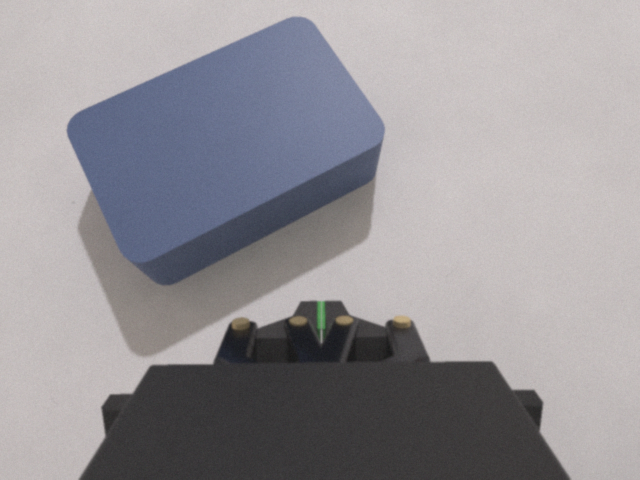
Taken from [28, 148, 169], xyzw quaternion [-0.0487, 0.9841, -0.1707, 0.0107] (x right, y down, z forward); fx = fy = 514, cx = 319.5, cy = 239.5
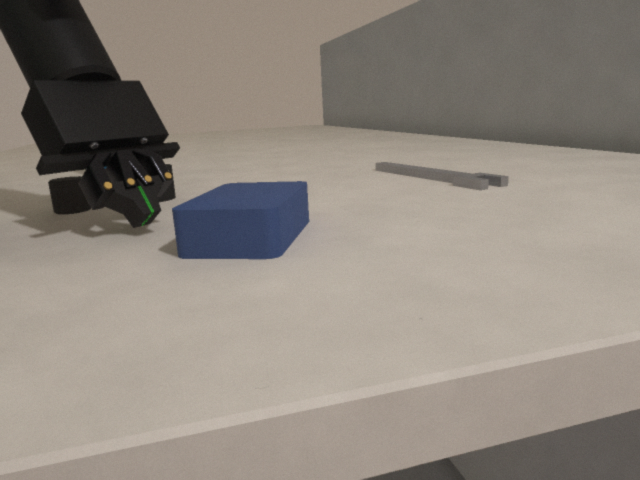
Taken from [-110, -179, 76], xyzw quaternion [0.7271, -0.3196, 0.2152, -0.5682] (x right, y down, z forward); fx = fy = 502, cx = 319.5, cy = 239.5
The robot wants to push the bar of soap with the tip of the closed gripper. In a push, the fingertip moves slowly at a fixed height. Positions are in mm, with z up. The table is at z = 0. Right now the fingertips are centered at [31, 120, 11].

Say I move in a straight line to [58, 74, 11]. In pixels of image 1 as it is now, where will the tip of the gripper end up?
[255, 184]

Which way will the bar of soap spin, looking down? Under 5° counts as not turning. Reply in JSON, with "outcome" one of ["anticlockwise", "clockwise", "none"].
{"outcome": "none"}

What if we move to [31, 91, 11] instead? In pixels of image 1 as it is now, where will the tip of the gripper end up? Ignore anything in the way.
[330, 240]
